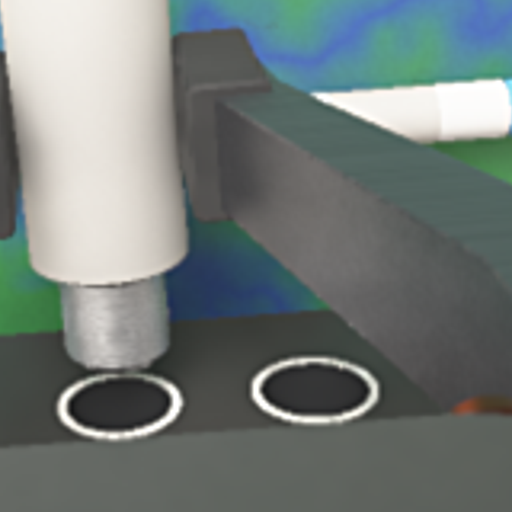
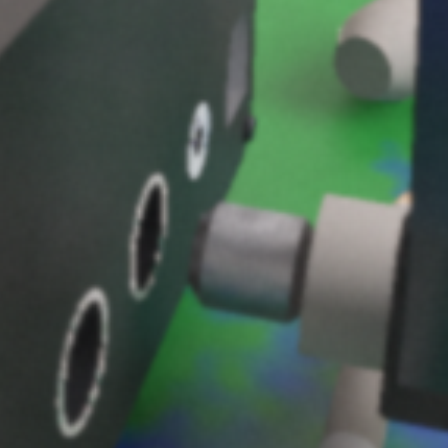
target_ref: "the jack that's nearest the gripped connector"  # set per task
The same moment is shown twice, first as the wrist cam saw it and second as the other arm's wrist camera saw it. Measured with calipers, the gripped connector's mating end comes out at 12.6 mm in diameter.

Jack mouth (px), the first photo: [119, 404]
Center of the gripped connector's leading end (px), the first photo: [119, 357]
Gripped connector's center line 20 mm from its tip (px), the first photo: [104, 205]
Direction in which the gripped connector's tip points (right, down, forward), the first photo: [0.12, 0.95, 0.29]
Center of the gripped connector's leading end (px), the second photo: [197, 251]
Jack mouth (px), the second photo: [148, 236]
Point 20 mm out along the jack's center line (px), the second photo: [313, 263]
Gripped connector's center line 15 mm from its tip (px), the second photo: [322, 275]
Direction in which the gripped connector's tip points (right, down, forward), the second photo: [-0.96, -0.15, 0.23]
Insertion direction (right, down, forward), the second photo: [-0.96, -0.12, 0.26]
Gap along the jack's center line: 6 mm
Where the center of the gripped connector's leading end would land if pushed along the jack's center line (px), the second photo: [147, 243]
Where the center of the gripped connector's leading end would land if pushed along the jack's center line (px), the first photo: [123, 401]
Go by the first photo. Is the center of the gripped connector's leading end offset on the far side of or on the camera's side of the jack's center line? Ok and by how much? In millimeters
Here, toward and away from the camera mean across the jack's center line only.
1 mm to the far side
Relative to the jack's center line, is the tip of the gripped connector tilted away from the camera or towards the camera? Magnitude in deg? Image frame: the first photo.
2 degrees towards
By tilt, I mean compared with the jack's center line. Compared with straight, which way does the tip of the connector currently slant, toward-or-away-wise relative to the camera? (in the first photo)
Toward the camera
